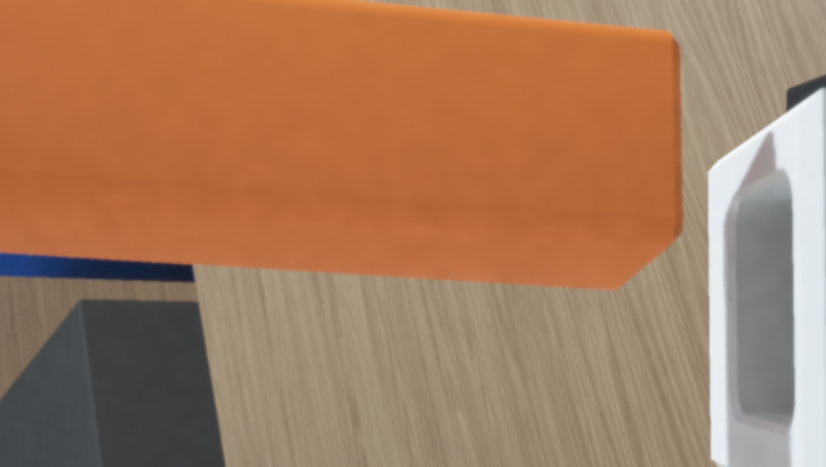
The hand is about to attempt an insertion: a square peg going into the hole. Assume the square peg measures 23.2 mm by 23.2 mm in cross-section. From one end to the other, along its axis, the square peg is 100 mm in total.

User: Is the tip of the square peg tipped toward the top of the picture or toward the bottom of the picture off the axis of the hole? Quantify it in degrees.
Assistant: Down, 4.1°
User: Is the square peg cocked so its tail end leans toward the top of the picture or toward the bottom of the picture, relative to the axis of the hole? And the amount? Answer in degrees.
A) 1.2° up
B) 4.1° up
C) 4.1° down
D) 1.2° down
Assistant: B
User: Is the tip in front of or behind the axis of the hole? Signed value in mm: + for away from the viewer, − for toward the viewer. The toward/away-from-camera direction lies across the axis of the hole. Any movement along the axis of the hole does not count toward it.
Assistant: +3
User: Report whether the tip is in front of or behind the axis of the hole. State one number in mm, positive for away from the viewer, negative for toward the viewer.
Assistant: +3
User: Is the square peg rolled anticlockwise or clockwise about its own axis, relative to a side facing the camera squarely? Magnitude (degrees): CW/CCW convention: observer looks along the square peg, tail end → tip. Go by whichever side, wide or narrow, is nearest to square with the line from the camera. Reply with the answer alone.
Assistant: Anticlockwise, 20.9°
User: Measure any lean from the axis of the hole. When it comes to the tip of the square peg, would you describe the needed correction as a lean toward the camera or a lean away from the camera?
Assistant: Toward
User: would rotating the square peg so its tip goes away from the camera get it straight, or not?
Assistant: no
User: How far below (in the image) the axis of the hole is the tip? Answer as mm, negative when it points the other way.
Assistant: -15
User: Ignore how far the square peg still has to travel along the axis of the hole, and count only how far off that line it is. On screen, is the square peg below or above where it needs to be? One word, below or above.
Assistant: above
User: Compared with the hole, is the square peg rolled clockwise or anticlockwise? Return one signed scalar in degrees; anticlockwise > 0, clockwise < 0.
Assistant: +11.1
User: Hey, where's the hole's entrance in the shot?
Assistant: [757, 304]
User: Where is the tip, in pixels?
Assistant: [650, 169]
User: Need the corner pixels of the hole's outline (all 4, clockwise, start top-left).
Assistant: [728, 202], [790, 170], [793, 430], [730, 412]
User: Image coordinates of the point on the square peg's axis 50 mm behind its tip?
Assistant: [184, 132]
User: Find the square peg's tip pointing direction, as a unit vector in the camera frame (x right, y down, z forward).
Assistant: [0.99, 0.06, 0.14]
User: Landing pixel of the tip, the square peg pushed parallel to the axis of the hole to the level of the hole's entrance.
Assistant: [752, 168]
